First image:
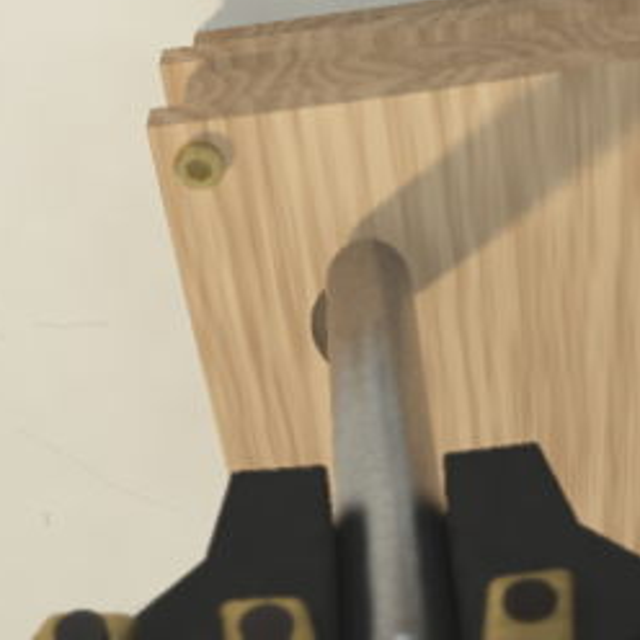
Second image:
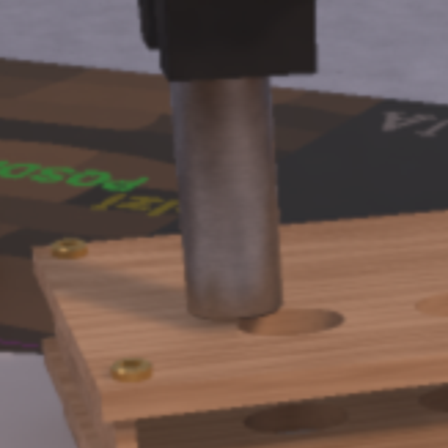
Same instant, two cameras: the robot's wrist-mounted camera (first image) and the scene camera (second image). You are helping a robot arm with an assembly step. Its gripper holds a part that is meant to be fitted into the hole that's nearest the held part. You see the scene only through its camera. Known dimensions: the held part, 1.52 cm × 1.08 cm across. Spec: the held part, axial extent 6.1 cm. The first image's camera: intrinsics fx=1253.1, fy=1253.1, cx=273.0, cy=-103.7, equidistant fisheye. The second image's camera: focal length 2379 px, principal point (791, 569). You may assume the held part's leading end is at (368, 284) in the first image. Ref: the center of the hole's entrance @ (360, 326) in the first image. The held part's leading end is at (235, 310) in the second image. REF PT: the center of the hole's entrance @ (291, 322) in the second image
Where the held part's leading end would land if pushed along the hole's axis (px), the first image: (367, 274)
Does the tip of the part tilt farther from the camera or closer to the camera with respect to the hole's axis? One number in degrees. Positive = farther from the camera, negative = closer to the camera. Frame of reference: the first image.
0.0
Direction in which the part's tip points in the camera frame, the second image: [-0.04, 0.90, 0.43]
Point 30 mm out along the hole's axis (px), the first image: (373, 490)
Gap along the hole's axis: 2.2 mm
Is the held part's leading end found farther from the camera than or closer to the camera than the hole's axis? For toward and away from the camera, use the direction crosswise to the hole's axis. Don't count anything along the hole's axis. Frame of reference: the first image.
Closer
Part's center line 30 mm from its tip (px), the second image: (223, 126)
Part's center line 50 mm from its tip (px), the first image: (396, 594)
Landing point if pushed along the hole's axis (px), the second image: (236, 323)
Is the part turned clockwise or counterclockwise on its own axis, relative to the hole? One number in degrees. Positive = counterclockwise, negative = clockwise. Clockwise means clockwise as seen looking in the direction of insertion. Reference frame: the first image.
-2.1
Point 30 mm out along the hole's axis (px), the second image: (280, 139)
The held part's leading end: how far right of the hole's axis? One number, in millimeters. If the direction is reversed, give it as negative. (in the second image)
-8.5
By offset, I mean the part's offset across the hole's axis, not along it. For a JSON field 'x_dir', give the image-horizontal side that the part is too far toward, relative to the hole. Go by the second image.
left
